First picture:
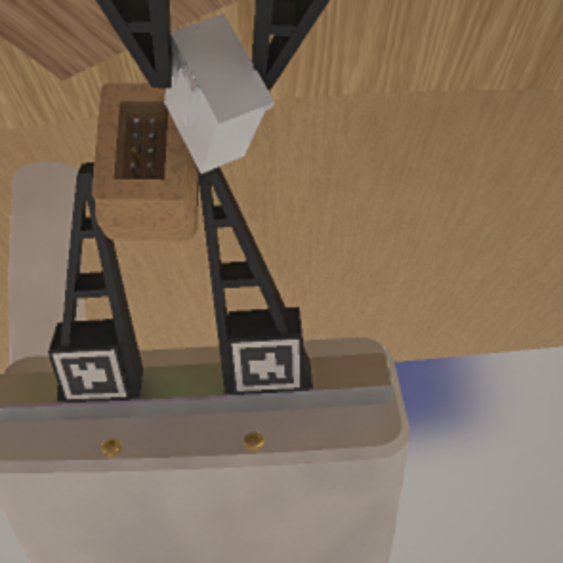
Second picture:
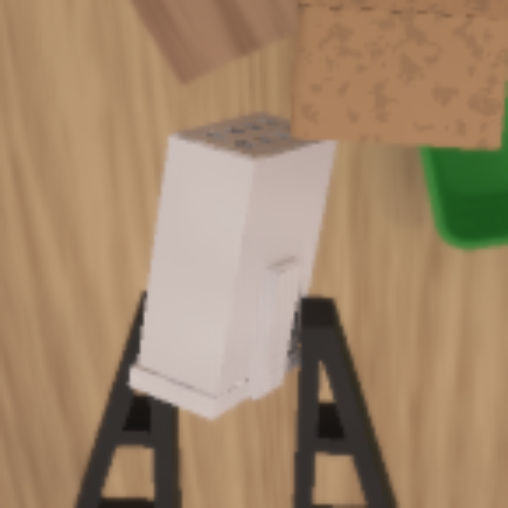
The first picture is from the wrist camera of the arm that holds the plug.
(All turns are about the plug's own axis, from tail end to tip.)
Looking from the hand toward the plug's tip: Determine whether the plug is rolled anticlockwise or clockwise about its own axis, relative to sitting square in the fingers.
Anticlockwise
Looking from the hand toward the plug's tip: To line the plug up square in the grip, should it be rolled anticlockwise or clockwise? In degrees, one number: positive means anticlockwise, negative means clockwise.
-28
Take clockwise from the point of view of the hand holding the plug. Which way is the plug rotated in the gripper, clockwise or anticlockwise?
Anticlockwise
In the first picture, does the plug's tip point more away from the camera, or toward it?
Away
